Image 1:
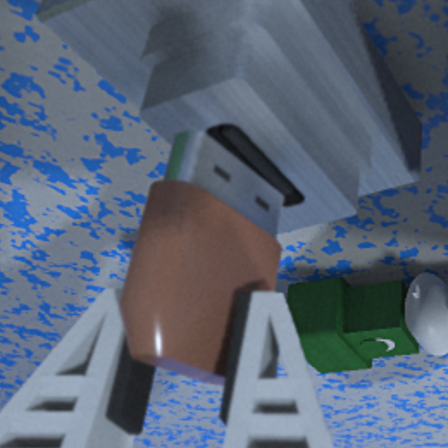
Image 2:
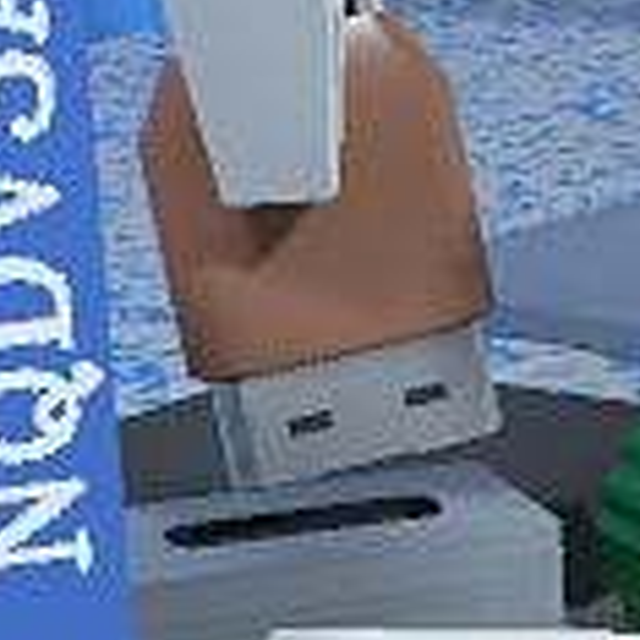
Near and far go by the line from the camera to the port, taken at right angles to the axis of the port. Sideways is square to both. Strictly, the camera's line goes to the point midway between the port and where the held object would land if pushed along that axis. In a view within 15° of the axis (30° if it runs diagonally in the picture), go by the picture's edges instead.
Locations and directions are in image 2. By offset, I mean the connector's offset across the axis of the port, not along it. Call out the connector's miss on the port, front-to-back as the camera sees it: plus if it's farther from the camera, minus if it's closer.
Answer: +1.6 mm
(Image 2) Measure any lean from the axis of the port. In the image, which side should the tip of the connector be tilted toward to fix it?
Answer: Left
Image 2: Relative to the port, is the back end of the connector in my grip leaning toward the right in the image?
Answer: No
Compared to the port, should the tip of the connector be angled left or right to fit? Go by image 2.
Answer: Left.
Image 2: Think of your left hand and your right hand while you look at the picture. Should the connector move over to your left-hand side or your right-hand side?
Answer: It should move over to the left-hand side.
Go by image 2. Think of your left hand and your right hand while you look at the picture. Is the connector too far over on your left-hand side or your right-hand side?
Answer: It's too far over on the right-hand side.
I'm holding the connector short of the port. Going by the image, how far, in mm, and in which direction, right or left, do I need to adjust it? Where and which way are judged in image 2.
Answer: 5.3 mm, left
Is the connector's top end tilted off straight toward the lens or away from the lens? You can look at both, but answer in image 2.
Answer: Away from the lens, 6 degrees.
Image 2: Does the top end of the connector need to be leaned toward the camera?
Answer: Yes
